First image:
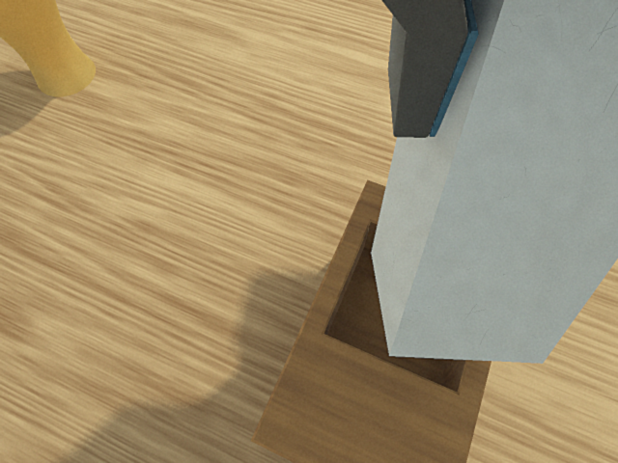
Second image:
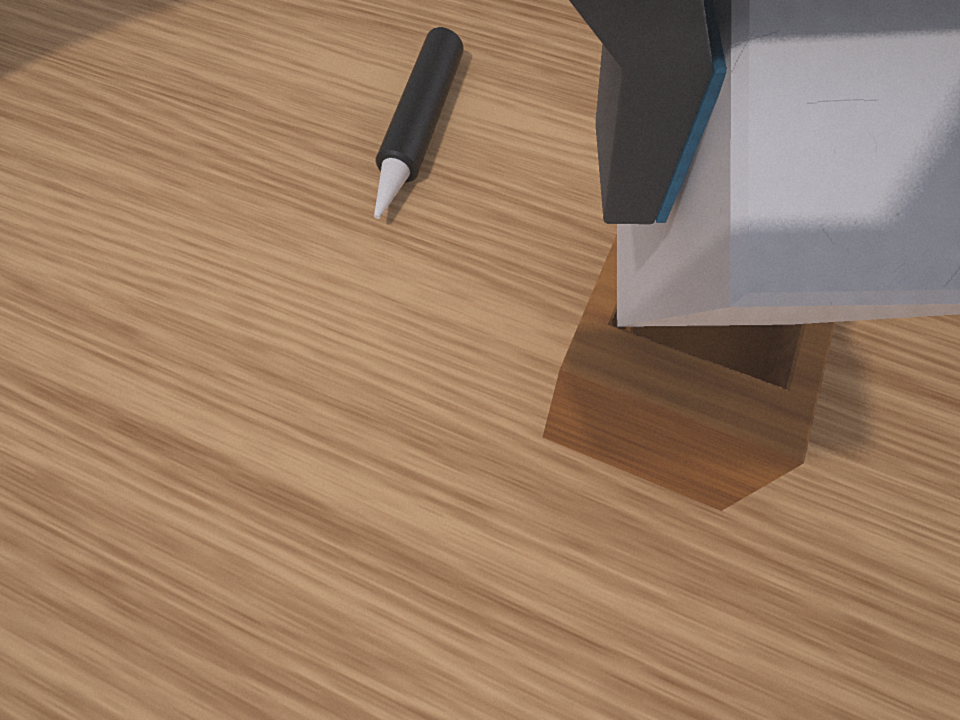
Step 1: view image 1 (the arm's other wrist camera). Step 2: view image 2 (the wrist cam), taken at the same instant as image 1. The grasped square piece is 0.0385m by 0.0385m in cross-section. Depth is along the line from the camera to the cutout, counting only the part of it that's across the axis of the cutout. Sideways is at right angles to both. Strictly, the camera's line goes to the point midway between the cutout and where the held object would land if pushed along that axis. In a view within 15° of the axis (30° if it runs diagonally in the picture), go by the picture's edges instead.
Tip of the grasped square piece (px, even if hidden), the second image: [701, 242]
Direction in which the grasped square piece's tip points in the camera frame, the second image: [0.10, -0.04, 0.99]
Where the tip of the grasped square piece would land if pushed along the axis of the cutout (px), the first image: [435, 313]
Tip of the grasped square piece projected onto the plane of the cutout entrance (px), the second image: [687, 268]
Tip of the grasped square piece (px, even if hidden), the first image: [445, 304]
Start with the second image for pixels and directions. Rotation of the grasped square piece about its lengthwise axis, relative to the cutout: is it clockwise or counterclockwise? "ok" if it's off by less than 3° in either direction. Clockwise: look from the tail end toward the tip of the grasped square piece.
Counterclockwise
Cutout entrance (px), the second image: [719, 284]
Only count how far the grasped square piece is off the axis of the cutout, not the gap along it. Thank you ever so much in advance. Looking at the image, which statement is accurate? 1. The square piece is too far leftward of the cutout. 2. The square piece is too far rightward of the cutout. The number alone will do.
1
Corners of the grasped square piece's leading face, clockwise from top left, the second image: [621, 166], [783, 160], [782, 319], [621, 321]
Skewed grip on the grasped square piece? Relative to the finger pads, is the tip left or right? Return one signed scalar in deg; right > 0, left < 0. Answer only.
5
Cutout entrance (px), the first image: [410, 298]
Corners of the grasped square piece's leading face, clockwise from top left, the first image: [374, 258], [486, 265], [534, 361], [392, 354]
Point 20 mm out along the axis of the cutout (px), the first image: [425, 278]
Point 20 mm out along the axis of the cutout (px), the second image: [751, 234]
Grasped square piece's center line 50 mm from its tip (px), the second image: [788, 188]
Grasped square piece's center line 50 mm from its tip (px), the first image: [511, 142]
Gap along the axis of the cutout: 10.9 mm
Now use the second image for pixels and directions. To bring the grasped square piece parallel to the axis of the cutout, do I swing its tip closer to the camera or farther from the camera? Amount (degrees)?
Closer, 26°
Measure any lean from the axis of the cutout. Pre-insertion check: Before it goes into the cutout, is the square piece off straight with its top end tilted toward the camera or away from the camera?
Its top end is tilted 26° toward the camera.
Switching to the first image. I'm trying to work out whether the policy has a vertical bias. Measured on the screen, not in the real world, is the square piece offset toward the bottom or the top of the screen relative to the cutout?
Bottom
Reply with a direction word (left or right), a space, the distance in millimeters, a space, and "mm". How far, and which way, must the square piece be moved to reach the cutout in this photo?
left 7.1 mm
